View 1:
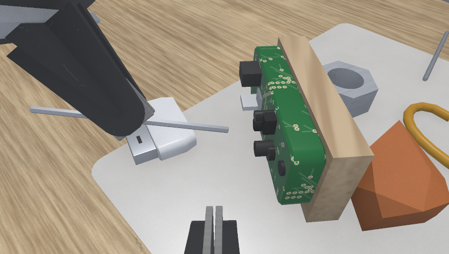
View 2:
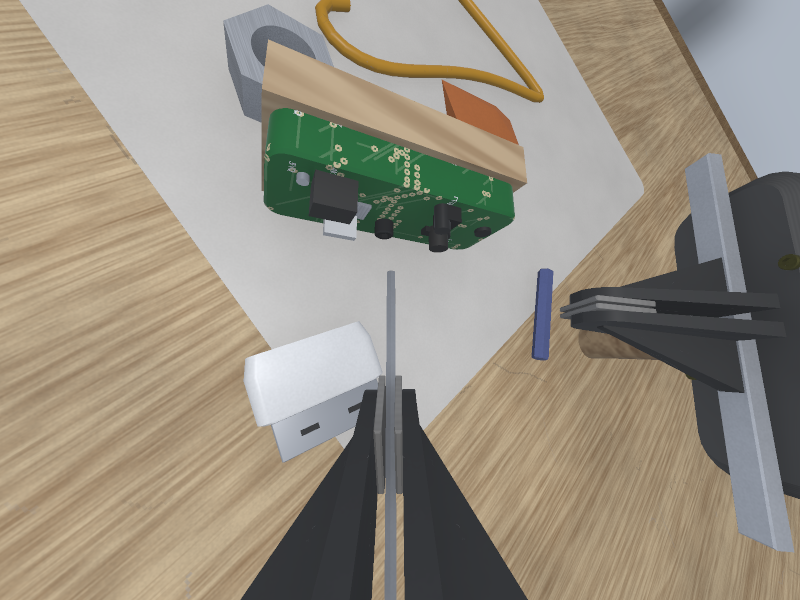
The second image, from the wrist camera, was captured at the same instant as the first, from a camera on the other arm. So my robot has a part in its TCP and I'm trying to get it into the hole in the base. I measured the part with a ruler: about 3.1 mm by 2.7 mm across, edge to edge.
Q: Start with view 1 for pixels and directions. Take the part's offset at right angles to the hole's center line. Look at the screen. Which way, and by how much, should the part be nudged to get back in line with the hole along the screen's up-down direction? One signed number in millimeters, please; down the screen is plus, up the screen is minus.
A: -2 mm

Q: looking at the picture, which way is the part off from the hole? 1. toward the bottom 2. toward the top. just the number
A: 1

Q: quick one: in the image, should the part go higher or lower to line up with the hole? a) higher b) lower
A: a

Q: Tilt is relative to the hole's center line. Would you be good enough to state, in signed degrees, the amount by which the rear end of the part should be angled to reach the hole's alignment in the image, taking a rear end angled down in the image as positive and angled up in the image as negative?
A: +9°

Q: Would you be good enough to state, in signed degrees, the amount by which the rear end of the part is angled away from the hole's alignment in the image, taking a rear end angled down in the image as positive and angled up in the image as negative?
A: -9°

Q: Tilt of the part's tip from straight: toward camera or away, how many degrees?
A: Away, 4°

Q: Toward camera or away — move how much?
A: 2 mm away from the camera.
